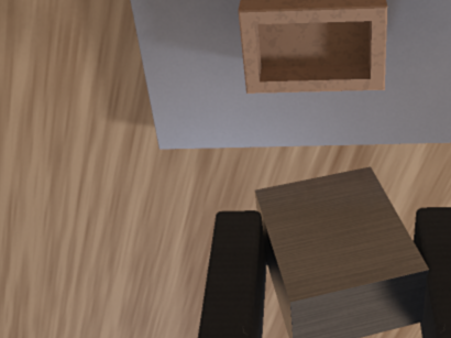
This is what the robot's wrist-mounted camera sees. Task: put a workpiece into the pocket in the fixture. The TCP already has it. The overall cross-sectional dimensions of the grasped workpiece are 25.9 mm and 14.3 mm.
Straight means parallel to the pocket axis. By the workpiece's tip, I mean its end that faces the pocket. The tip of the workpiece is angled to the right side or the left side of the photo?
It is angled to the left side.
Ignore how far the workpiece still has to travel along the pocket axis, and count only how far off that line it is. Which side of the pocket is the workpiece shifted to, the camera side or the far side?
The far side, 21.6 mm.
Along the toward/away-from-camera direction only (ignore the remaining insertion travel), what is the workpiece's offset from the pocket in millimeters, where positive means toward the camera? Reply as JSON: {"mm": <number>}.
{"mm": -21.6}
